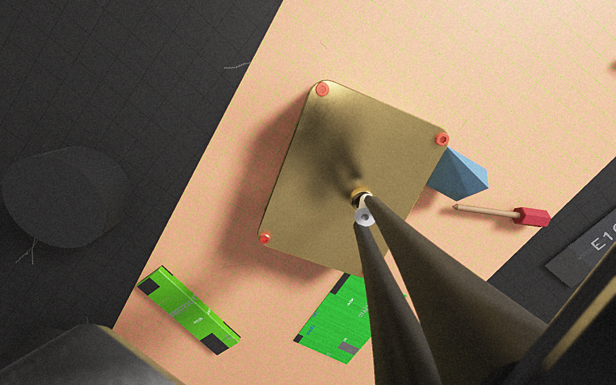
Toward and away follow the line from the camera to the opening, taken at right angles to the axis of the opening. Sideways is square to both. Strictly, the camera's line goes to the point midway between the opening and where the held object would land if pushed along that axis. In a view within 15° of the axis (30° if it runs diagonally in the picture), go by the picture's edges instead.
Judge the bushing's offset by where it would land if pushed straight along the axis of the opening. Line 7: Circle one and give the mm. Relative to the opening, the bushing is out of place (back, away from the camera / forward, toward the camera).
Forward, toward the camera, 1.5 mm
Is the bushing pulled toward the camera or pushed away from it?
pulled
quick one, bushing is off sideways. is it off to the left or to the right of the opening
to the right
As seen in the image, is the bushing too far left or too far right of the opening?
Too far right
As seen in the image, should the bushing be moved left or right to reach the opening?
Left
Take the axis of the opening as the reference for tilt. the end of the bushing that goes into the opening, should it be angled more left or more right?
left
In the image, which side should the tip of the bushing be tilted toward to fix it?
Left
